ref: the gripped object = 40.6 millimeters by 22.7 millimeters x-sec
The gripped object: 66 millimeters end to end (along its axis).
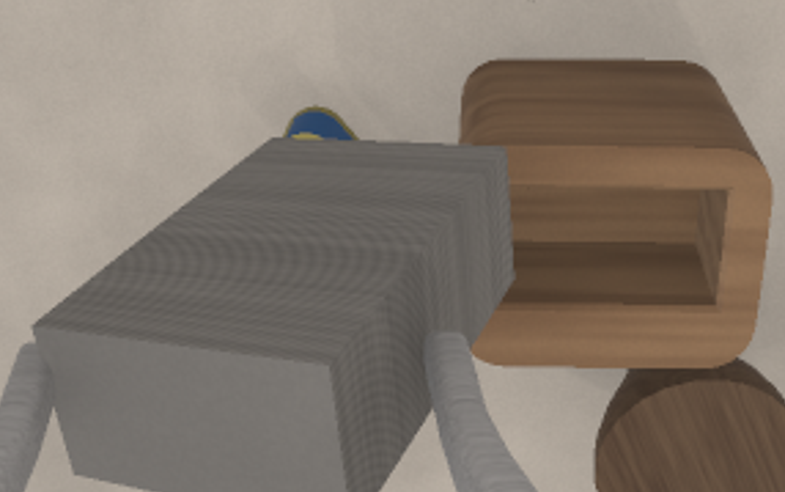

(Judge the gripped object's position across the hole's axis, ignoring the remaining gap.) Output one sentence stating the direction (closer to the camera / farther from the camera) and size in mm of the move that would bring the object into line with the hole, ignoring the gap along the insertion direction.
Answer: Move it 14 mm farther from the camera.
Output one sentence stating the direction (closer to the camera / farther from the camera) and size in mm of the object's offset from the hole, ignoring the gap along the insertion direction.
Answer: The object is 14 mm closer to the camera.
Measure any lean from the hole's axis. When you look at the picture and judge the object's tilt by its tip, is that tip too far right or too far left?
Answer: The tip is too far right.
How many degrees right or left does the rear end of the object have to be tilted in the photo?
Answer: 17.1° right.
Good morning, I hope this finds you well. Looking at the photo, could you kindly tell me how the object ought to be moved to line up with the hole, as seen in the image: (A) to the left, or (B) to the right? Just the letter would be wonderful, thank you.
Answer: B
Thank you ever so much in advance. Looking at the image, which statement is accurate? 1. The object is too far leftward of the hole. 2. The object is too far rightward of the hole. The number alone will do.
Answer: 1
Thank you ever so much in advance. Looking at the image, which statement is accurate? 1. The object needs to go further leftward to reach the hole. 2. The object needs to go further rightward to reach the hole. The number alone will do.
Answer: 2
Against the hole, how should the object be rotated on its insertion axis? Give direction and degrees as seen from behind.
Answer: Clockwise 3.9°
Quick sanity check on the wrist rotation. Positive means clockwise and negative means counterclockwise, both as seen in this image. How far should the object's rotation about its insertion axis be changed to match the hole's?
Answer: 3.9°
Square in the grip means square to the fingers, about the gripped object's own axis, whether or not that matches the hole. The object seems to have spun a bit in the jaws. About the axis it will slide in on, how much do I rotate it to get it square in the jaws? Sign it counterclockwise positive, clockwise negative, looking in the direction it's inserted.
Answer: -7.2°
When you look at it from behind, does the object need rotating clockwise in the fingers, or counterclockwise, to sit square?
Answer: clockwise
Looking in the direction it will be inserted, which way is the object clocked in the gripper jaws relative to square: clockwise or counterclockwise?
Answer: Counterclockwise
